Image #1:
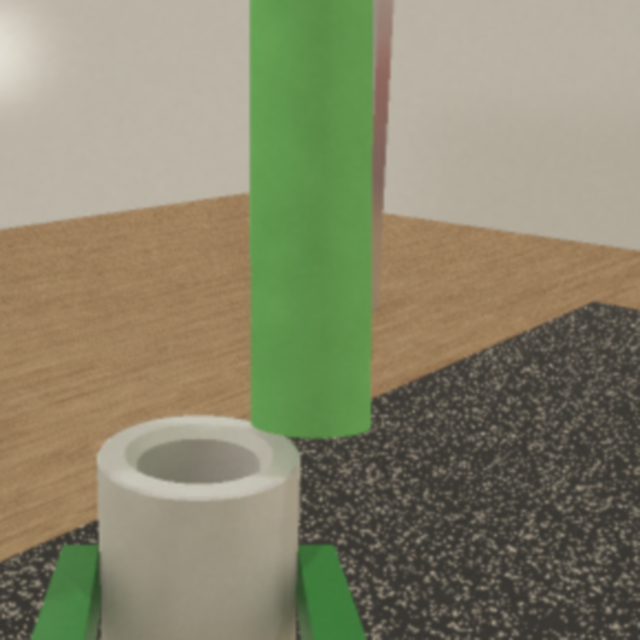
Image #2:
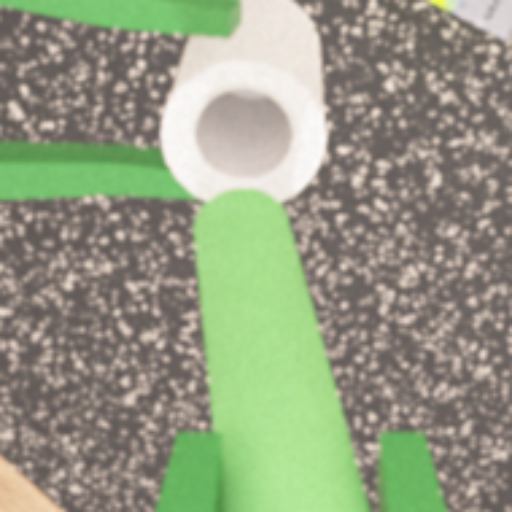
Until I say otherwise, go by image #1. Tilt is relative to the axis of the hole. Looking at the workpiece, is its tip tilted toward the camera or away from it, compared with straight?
toward
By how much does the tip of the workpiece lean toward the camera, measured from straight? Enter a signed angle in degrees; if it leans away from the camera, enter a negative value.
8°
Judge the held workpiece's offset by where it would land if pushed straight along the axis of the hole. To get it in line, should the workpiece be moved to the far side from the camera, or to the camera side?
To the camera side, 1.4 mm.
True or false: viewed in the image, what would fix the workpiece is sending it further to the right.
False
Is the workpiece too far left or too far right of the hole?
right
